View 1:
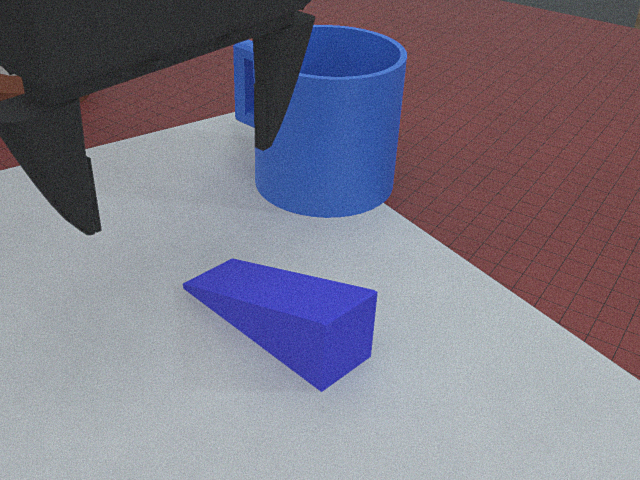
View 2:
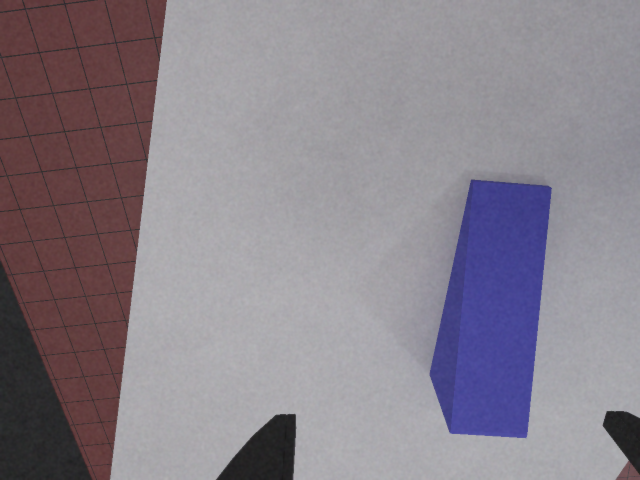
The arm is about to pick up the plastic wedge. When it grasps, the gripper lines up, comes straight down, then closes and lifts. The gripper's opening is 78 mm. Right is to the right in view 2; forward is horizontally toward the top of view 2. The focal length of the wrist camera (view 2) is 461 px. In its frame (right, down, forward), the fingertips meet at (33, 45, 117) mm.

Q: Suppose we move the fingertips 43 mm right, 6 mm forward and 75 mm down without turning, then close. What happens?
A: It's held firmly, and lifts cleanly.

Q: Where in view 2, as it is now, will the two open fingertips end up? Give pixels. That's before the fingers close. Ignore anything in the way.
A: (412, 268) and (607, 267)

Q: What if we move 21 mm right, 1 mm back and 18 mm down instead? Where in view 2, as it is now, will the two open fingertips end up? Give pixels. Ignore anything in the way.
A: (369, 377) and (637, 374)

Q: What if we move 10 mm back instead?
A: (296, 449) and (594, 446)

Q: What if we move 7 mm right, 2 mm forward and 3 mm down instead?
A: (324, 405) and (625, 402)

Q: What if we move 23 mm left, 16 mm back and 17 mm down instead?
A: (222, 419) and (480, 417)

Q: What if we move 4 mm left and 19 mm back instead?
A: (282, 474) and (572, 471)
